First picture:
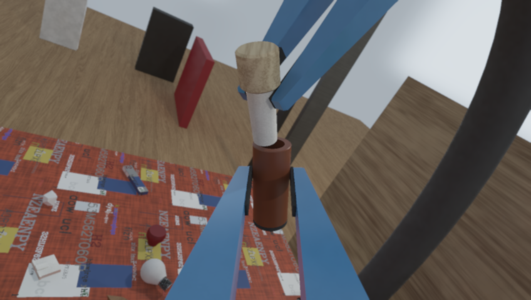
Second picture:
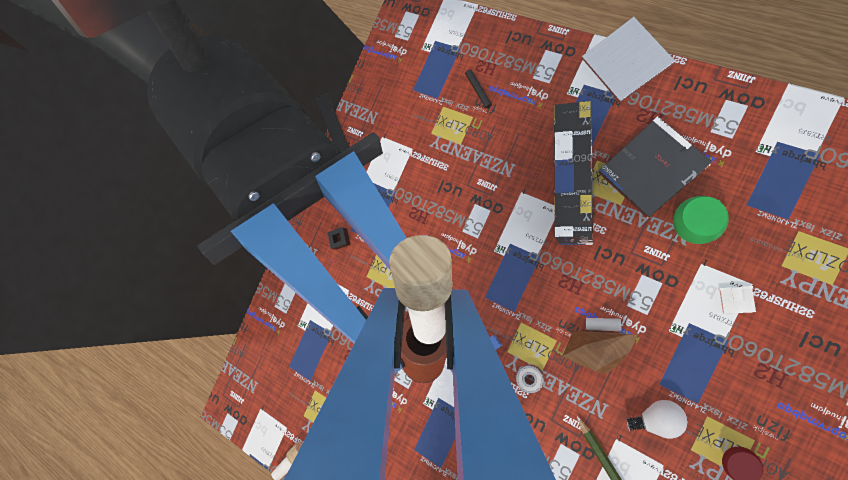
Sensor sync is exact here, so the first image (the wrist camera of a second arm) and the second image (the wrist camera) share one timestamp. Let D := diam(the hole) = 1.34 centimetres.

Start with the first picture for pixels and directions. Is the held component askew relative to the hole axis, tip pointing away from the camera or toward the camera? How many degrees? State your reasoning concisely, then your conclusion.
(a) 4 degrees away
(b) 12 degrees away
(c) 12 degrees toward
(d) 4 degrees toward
If it were straight, the held component would be seen about 67° from end-on
It's seen about 55° from end-on
Its rear end leans 67 - 55 = 12° toward the camera, so its tip points away from the camera
Answer: b
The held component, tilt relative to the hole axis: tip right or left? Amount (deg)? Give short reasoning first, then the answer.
Tip at [265, 139]
30 mm back along its center line: [260, 84]
If it were straight, that would be at [266, 80]
The difference has a component of 5.5 px left
At about 2.18 px/mm, that's 5.5 / 2.18 = 2.5 mm
Its rear end leans asin(2.5 / 30) = 5° that way, so its tip points right
Answer: Right, 5 degrees
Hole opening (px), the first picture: [271, 143]
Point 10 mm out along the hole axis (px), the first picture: [272, 125]
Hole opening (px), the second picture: [423, 338]
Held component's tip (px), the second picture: [429, 328]
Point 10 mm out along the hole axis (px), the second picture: [423, 331]
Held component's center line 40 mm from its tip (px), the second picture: [421, 270]
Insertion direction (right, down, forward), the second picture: [-0.01, 0.40, 0.91]
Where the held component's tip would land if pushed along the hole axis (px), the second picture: [429, 330]
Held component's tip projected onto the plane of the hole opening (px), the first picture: [265, 144]
